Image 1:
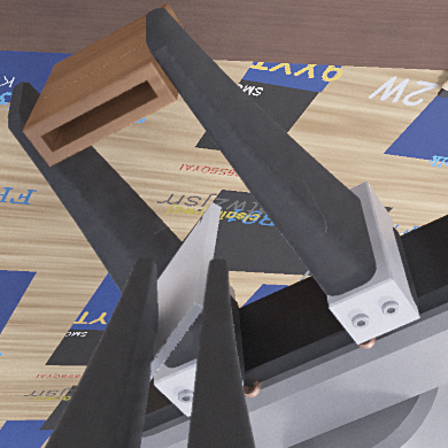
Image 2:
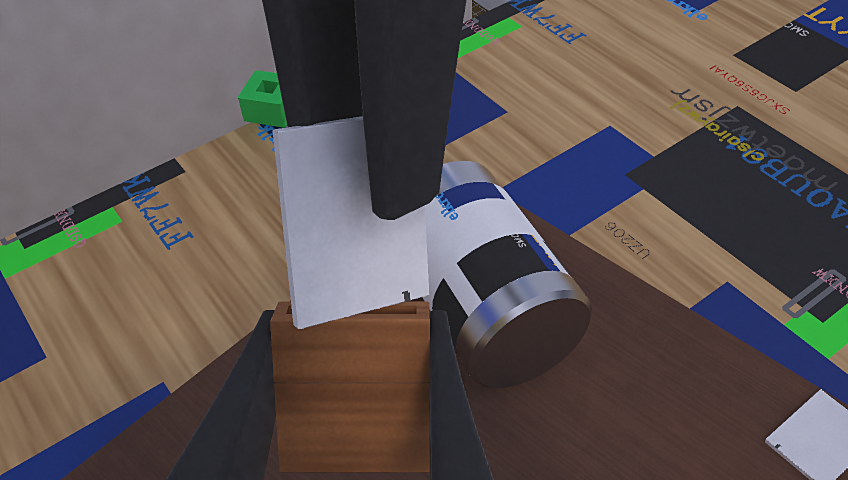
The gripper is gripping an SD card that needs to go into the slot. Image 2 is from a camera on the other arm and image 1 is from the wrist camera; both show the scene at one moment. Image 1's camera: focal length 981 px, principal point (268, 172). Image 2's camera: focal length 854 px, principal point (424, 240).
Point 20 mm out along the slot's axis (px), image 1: (82, 164)
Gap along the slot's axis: 12.5 mm
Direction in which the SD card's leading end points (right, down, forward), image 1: [0.05, -0.52, 0.86]
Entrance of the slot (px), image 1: (98, 116)
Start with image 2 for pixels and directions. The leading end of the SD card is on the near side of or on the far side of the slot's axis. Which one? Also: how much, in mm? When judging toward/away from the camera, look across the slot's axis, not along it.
Near side, 29.4 mm
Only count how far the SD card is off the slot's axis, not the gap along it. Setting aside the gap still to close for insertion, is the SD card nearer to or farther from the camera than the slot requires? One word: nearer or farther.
nearer
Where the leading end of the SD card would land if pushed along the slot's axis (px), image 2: (365, 377)
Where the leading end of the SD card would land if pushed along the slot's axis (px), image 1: (192, 213)
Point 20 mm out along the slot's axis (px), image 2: (349, 215)
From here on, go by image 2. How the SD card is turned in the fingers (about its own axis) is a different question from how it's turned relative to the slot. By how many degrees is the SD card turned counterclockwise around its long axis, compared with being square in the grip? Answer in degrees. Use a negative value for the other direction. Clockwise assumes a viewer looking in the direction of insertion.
-30
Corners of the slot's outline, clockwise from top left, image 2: (288, 305), (416, 305), (416, 314), (285, 314)
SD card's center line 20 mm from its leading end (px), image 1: (175, 307)
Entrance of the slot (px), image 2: (351, 309)
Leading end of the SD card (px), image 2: (363, 310)
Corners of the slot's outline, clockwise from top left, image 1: (40, 136), (146, 79), (158, 96), (52, 152)
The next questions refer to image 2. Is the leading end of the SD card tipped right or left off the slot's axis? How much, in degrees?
Right, 3°
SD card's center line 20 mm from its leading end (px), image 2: (354, 194)
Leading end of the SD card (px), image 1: (187, 245)
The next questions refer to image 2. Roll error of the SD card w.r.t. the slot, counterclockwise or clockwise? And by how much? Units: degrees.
Counterclockwise, 29°
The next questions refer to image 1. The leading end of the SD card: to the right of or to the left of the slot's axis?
Right
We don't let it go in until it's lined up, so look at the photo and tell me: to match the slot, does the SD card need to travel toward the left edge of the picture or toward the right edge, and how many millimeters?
Toward the left edge, 23.5 mm
